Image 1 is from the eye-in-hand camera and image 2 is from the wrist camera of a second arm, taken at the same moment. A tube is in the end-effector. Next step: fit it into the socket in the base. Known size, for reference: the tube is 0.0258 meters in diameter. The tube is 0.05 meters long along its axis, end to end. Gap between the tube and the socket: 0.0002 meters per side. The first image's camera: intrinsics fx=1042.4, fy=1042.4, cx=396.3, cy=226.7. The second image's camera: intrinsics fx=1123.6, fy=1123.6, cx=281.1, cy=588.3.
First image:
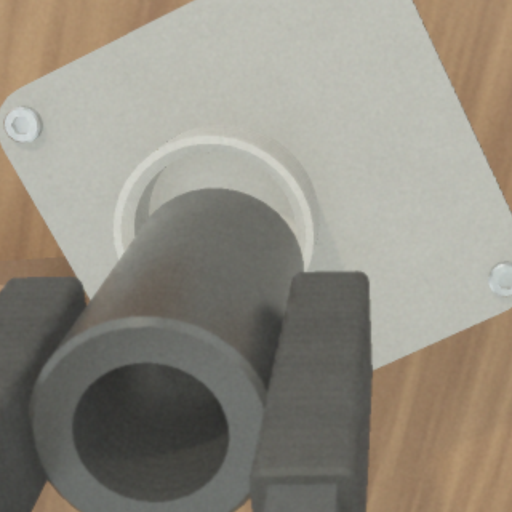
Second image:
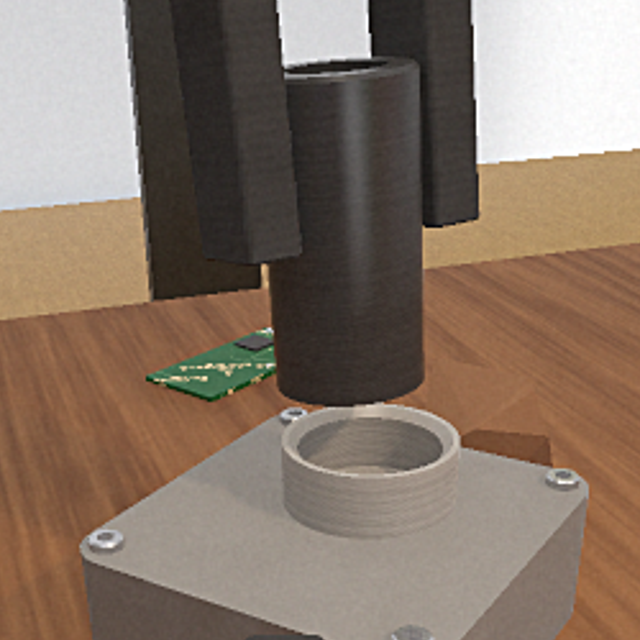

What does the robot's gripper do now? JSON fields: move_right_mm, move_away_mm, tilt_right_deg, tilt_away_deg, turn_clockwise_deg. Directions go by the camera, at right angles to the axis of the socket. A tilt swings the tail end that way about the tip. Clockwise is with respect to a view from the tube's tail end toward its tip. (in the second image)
{"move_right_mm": 3.6, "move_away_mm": -0.8, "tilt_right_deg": 3, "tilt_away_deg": -2, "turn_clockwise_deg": 0}
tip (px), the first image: (218, 270)
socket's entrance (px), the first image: (213, 234)
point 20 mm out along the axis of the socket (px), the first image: (188, 271)
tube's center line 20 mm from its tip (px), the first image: (196, 322)
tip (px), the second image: (350, 379)
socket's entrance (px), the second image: (370, 438)
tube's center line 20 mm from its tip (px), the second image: (344, 264)
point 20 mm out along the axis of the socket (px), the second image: (372, 329)
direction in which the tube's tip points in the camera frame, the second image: [0.08, 0.86, 0.50]
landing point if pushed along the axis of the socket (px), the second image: (349, 436)
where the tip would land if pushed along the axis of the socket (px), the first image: (229, 251)
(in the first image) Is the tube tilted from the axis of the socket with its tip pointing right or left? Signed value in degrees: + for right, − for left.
-2
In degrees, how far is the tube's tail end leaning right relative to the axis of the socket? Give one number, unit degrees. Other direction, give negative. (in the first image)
2
